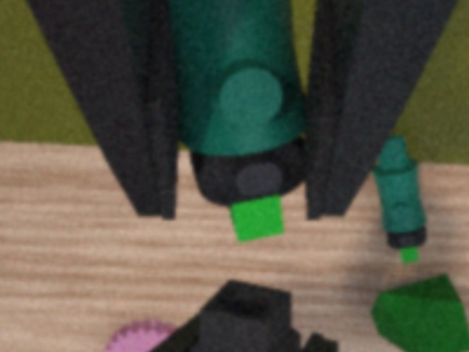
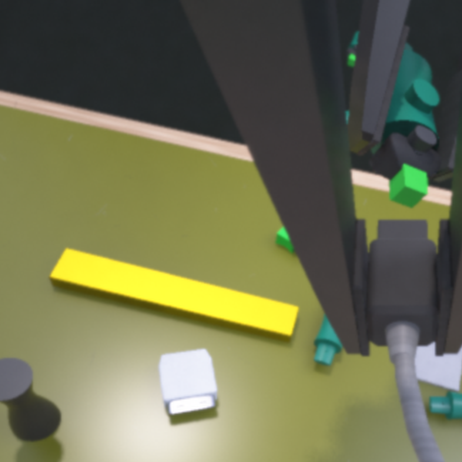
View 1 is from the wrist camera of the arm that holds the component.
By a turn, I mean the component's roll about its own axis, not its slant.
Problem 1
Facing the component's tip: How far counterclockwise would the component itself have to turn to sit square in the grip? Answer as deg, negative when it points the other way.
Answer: 10
